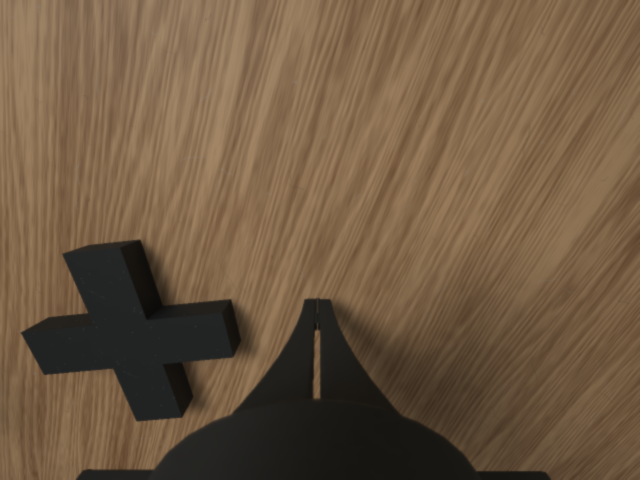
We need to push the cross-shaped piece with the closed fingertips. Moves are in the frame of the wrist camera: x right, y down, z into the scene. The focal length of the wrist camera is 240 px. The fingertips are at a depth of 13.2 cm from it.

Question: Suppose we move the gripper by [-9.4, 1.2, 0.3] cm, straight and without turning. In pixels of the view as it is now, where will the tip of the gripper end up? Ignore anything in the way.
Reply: [150, 321]

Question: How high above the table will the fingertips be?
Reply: 1.0 cm

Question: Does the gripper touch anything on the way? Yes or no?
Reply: Yes
